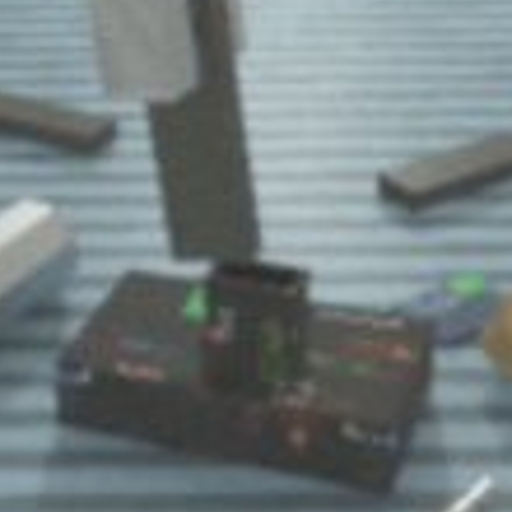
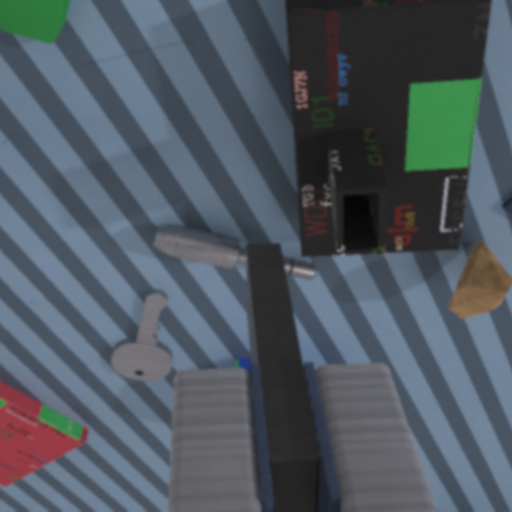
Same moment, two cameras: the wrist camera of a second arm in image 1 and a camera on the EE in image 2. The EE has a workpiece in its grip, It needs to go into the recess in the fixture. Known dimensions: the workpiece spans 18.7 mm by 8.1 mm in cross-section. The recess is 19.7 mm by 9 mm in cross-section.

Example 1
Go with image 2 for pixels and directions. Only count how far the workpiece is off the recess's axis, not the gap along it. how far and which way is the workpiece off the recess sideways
25 mm left
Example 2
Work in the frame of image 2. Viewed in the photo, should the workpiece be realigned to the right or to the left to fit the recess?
Right
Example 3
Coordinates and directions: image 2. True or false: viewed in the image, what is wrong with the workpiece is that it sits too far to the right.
False
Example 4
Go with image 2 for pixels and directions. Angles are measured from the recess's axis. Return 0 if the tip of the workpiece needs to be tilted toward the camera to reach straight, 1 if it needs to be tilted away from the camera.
0
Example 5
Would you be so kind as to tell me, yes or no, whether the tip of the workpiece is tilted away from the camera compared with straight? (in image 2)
Yes
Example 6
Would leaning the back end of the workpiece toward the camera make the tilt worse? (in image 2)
Yes
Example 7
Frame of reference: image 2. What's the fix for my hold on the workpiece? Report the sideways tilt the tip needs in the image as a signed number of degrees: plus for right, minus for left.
5.8°
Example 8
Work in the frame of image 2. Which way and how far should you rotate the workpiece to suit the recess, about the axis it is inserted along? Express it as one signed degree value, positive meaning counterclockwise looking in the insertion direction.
+5.2°
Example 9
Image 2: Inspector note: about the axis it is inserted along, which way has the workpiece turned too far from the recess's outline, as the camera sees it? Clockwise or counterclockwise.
clockwise
